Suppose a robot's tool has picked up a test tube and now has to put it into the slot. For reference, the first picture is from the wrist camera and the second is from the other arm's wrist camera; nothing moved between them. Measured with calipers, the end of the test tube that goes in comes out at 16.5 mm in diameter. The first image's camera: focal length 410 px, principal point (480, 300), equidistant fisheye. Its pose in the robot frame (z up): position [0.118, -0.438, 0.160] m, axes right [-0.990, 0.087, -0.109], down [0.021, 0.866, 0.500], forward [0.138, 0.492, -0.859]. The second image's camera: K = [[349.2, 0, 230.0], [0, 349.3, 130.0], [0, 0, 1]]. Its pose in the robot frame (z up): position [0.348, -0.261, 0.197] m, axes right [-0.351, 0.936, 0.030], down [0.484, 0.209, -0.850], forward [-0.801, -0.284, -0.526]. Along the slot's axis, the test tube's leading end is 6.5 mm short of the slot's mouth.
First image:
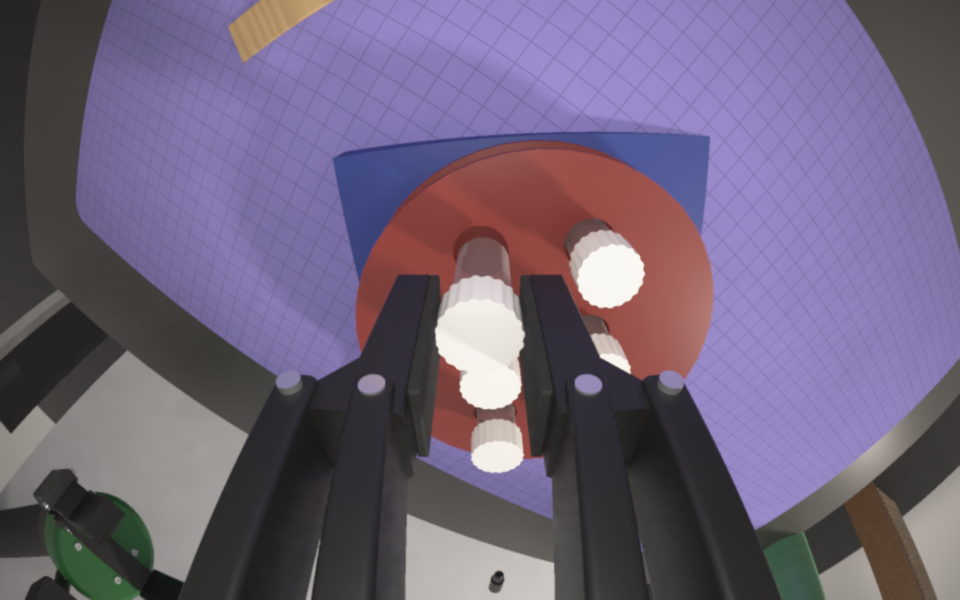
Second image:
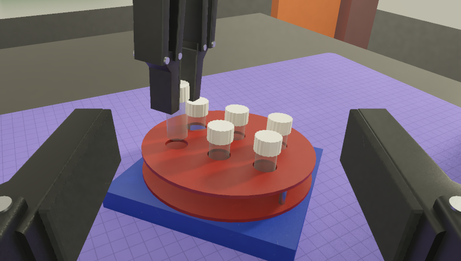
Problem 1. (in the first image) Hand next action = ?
It's lined up and straight, so guide it straight in.
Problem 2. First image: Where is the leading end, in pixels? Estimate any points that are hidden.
(483, 260)
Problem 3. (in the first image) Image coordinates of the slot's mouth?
(480, 251)
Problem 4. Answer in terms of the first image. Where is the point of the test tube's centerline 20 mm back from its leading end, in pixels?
(481, 287)
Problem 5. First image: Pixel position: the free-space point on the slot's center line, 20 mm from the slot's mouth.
(480, 278)
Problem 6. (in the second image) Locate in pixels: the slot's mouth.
(176, 143)
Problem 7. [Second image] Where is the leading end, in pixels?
(177, 136)
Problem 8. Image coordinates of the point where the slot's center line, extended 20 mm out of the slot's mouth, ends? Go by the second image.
(176, 122)
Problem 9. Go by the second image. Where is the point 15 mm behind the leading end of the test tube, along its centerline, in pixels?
(176, 120)
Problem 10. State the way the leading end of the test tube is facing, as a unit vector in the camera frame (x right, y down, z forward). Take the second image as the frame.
[-0.04, 0.89, 0.45]
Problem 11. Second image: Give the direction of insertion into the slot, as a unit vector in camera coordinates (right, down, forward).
[-0.07, 0.90, 0.44]
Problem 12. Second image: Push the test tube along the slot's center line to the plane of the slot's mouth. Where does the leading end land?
(177, 143)
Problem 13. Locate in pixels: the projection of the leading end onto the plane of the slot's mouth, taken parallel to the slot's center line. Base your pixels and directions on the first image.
(483, 252)
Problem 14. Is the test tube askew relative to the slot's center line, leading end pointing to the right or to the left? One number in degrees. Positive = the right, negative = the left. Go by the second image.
1.8
